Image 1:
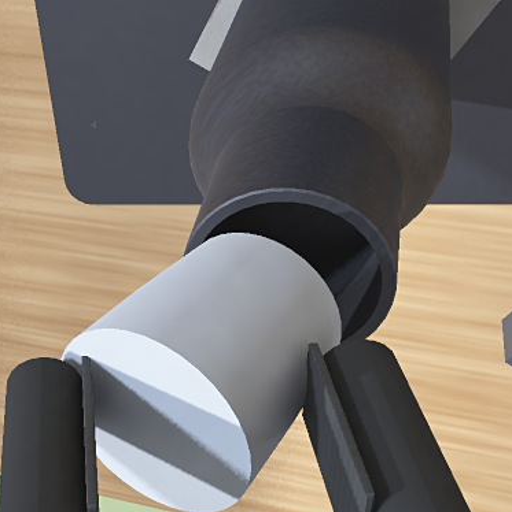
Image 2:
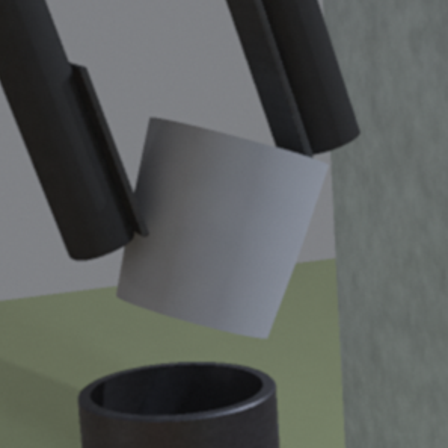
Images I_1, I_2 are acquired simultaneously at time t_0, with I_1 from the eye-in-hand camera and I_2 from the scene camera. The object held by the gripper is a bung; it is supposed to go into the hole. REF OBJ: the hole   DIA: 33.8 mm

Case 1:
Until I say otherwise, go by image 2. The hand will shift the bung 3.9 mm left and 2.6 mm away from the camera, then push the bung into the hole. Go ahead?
Not yet. Swing the bung's back end 19° left and 9° towards the camera, pivoting on its leading end. Then make that move, and guide it straight in.
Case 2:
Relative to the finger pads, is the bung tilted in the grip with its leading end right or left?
left
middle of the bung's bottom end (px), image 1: [259, 308]
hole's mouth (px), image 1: [285, 280]
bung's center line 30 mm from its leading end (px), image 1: [164, 407]
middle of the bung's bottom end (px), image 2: [191, 316]
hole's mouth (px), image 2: [176, 388]
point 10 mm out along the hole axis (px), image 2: [172, 338]
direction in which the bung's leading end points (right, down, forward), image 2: [-0.26, 0.96, 0.04]
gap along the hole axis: 14.8 mm
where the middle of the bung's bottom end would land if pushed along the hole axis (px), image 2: [196, 391]
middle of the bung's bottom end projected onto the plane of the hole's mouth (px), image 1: [269, 262]
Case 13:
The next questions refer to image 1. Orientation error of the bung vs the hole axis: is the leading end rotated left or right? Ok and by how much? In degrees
right, 21°
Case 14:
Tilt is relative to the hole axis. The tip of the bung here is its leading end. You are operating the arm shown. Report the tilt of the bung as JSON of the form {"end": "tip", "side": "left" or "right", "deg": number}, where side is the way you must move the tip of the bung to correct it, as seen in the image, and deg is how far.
{"end": "tip", "side": "left", "deg": 21}
